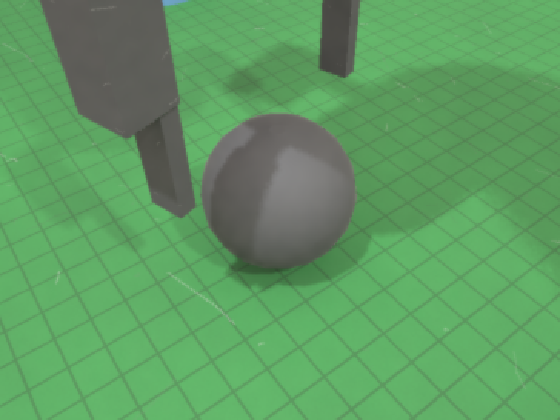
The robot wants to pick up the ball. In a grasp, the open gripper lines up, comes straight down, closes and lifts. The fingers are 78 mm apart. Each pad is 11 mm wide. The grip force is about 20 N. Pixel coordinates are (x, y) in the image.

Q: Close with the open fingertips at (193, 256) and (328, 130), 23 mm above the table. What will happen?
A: It's held firmly, and lifts cleanly.
